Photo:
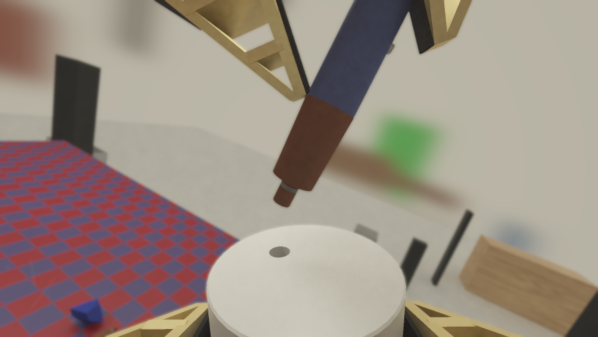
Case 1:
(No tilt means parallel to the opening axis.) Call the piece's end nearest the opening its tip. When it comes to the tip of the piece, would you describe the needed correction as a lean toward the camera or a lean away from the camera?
Toward
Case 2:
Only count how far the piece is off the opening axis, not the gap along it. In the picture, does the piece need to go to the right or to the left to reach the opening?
It needs to go to the left.
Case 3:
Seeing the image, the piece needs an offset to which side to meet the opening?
The left
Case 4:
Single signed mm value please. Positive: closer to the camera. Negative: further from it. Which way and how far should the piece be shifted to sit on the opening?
2
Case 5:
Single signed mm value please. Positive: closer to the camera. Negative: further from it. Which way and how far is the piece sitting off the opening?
-2
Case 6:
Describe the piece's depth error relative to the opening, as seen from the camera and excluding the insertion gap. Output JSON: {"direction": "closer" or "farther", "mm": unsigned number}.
{"direction": "farther", "mm": 2}
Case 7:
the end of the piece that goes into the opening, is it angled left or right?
left
